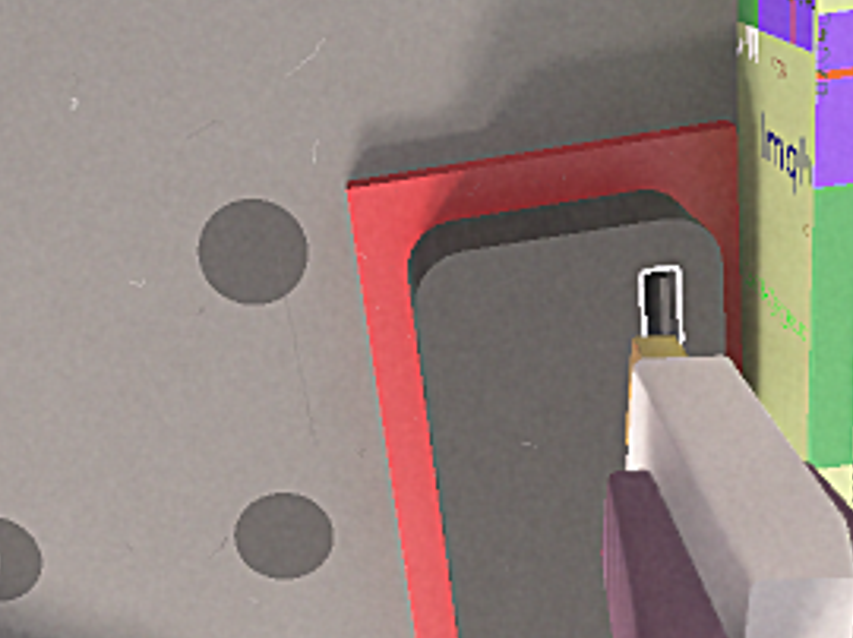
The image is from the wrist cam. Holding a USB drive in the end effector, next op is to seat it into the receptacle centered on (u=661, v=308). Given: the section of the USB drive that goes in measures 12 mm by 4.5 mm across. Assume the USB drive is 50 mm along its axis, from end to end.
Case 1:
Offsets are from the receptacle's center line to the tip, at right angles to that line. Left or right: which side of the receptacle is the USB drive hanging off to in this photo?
left
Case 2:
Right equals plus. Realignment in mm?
20.7 mm
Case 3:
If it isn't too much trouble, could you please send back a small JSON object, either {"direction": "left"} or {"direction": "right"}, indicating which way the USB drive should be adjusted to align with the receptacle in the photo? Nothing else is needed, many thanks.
{"direction": "right"}
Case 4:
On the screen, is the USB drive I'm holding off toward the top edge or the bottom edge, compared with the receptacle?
top
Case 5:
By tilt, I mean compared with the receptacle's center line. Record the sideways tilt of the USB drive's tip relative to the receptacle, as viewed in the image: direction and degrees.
Right, 3°
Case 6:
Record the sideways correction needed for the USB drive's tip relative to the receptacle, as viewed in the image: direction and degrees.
Left, 3°
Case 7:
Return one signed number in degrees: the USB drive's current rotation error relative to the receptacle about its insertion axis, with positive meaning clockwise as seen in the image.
6
